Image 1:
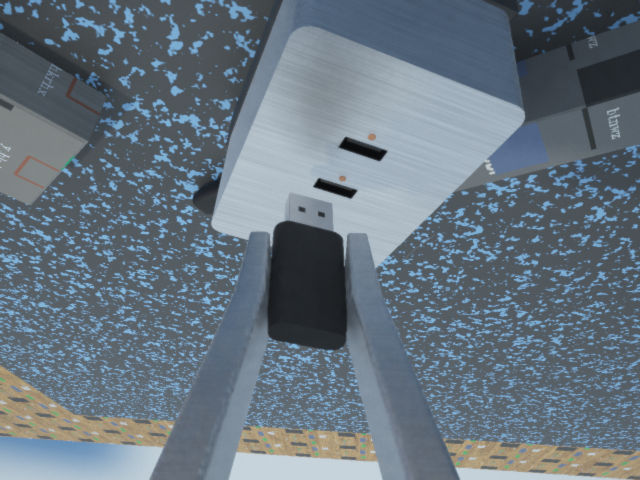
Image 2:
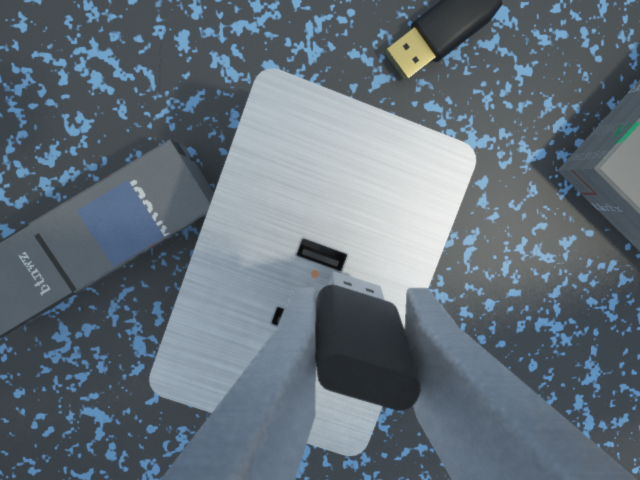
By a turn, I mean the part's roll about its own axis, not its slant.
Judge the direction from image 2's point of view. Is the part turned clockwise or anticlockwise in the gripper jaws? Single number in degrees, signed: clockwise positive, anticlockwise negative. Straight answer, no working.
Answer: 18
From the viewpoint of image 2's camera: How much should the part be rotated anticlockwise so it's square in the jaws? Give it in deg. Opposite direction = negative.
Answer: 18
